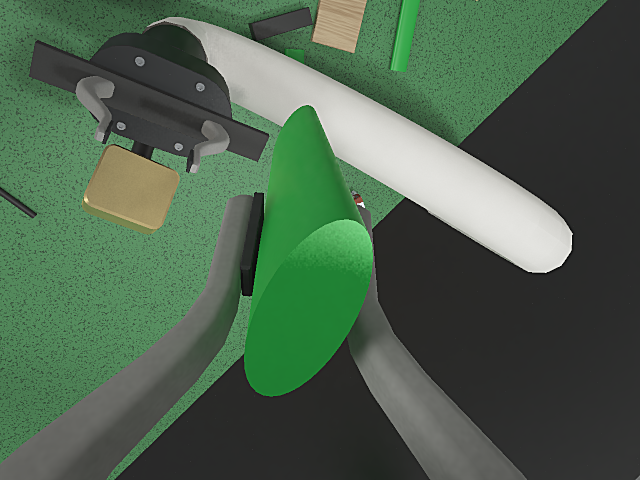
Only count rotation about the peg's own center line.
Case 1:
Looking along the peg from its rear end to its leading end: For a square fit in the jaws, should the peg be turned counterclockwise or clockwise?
counterclockwise
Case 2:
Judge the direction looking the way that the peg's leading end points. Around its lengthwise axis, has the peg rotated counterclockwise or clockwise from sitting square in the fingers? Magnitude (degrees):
clockwise, 20°
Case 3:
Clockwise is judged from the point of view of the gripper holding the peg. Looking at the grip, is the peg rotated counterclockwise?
no
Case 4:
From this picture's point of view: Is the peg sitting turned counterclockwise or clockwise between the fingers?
clockwise
